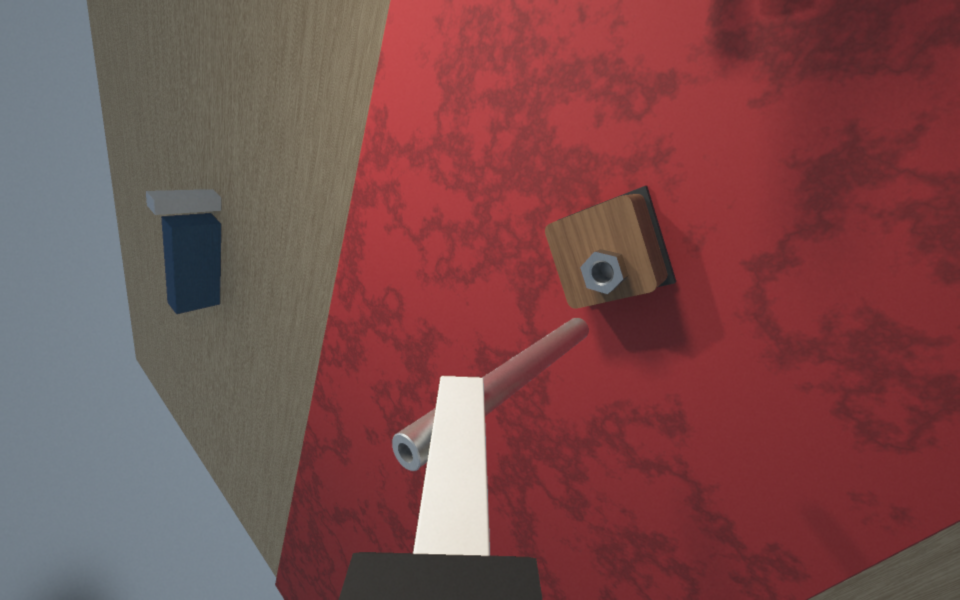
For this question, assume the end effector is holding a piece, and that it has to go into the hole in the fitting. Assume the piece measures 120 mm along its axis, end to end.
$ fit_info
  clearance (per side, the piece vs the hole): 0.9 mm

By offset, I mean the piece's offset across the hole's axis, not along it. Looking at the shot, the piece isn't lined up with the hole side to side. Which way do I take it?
Left
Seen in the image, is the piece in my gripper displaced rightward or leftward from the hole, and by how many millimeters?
Rightward, 9 mm
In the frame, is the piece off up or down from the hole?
down
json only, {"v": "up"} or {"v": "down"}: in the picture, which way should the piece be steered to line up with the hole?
{"v": "up"}
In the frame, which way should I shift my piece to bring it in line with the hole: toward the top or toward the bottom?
top
